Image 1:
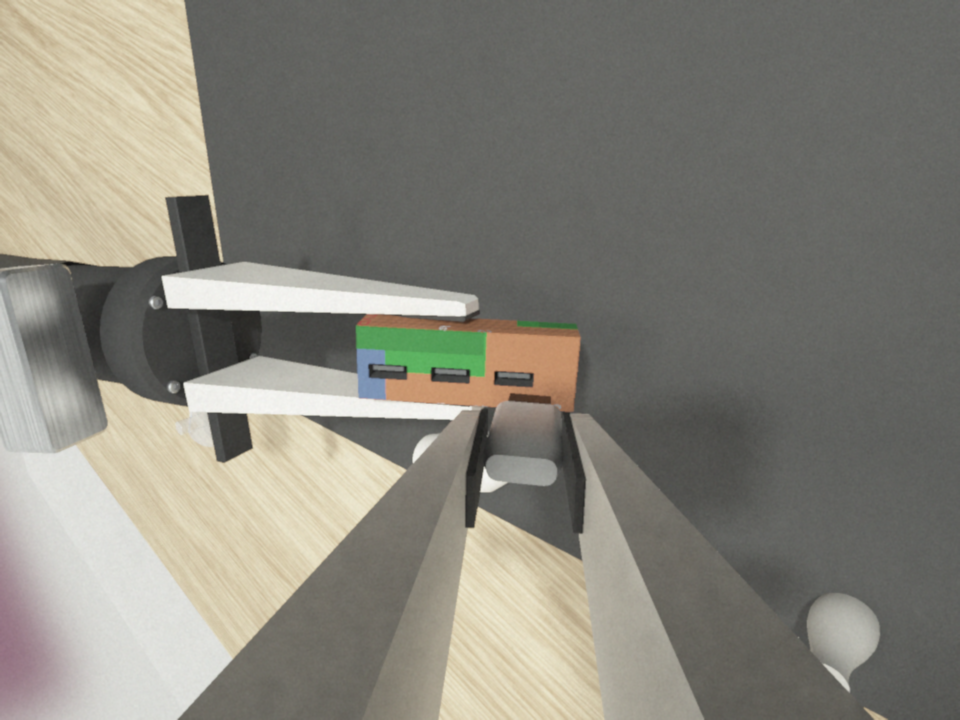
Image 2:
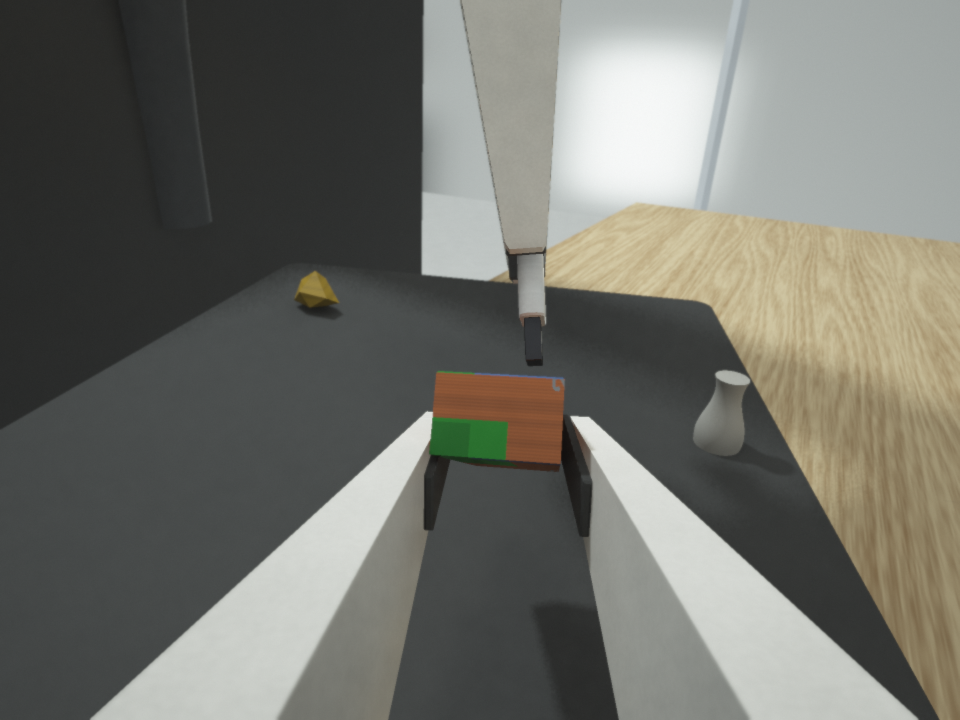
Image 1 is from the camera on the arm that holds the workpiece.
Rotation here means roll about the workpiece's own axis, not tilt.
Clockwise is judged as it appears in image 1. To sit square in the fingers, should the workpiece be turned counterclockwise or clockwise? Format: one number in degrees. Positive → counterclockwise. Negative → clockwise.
2
